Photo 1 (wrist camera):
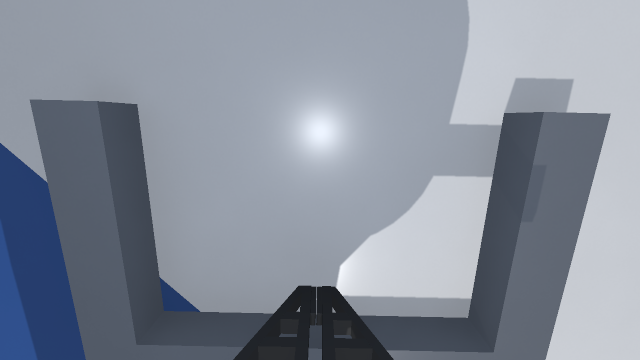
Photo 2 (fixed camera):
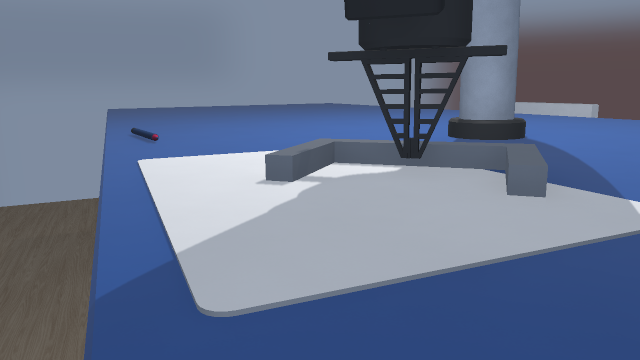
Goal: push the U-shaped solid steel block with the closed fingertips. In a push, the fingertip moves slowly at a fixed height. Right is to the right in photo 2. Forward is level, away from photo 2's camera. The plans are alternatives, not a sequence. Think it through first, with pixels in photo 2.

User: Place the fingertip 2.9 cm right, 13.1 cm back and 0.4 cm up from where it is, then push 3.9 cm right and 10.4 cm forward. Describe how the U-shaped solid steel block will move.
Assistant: Center of mass: (411, 158)
Path: (531, 190) to (521, 156)
Looking along the push, its line passes 7.3 cm right of the center of mass.
Pushing on the right turns it counterclockwise.
Answer: It slides, and turns counterclockwise by about 25° (seen from above).

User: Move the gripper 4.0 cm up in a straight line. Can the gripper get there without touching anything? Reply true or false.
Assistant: Path of the gripper's tip: (410, 157) to (412, 101)
Height above the table: 0.9 cm to 4.9 cm
Nothing is in the way.
Answer: true

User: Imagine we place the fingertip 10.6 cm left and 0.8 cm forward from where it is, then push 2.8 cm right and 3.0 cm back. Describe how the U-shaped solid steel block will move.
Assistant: Center of mass: (411, 158)
Path: (266, 157) to (302, 163)
Looking along the push, its line passes 7.3 cm right of the center of mass.
Pushing on the right turns it counterclockwise.
Answer: It slides, and turns counterclockwise by about 10° (seen from above).
